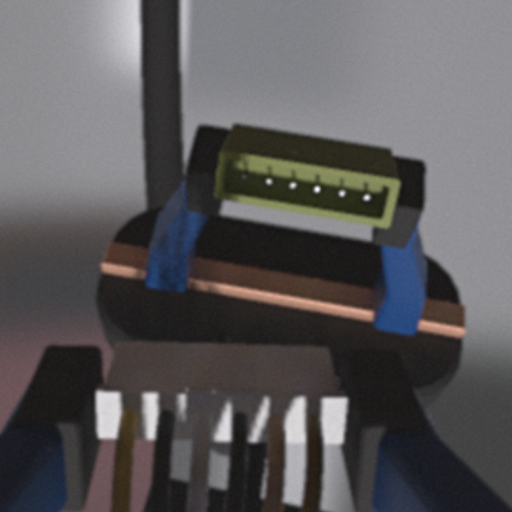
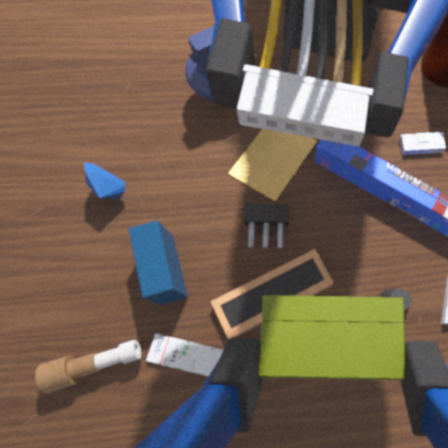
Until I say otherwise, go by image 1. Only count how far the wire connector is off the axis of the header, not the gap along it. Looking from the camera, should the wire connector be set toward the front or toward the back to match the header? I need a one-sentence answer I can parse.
It should be set toward the front.
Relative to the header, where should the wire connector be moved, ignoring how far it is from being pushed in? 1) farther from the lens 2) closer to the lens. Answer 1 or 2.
2
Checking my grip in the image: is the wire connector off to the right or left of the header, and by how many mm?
Left, 10.8 mm
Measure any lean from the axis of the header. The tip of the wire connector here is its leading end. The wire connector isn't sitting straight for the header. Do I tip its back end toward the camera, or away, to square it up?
Away
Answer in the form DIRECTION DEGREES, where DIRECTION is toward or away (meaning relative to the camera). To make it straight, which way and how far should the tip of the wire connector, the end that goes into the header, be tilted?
toward 3.2
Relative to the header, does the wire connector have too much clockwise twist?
No.
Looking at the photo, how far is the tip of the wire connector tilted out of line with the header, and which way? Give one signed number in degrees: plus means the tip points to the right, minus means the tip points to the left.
-7.4°
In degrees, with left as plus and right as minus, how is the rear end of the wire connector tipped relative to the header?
-7.4°
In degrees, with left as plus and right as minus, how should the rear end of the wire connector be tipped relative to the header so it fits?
+7.4°
